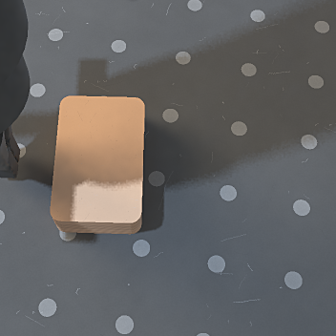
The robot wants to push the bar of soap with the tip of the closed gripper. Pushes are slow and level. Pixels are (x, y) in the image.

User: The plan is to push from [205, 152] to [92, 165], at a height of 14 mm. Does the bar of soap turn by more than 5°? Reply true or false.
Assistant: false
